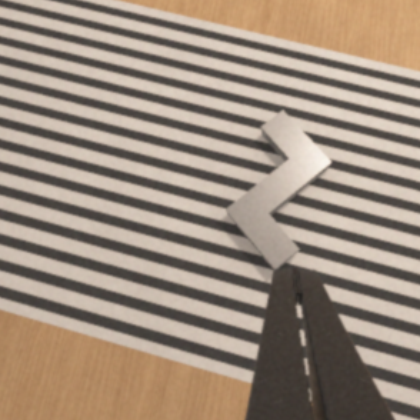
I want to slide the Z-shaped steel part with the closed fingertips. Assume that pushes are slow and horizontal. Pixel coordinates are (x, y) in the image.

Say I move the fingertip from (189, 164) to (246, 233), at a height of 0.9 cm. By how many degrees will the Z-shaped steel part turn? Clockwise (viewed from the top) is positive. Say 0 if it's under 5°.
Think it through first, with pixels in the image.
In the image, it goes mostly down.
The center of mass is at (279, 188).
The push's line passes left of the center of mass.
Pushing down, left of the center of mass, turns it counterclockwise.
Answer: -28
